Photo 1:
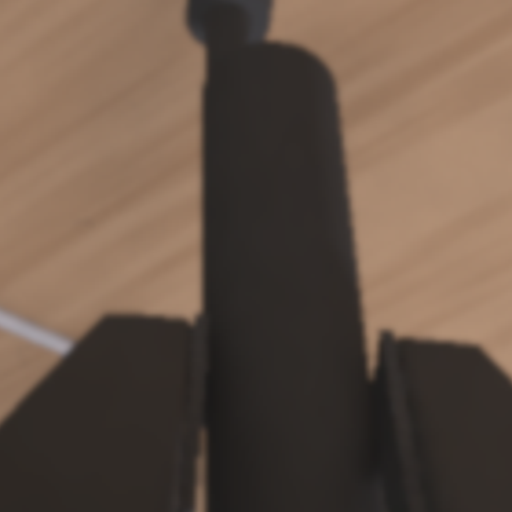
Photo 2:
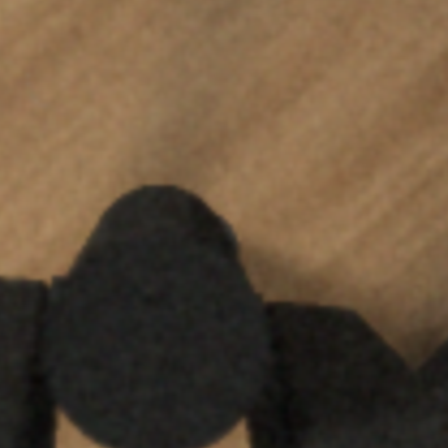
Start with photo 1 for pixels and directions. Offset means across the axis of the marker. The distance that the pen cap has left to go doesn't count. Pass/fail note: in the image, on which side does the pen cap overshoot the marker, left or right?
Right

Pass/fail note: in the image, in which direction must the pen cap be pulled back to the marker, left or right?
Left

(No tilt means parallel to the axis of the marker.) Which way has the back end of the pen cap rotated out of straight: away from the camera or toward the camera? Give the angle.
Toward the camera, 5°

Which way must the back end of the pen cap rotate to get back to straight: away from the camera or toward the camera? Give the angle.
Away from the camera, 5°

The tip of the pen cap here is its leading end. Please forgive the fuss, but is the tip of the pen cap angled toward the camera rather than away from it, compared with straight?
No

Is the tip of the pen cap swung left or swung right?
It's swung left.

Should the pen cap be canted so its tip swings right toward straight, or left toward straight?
Right

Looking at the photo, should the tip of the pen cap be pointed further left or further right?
It should be pointed further right.
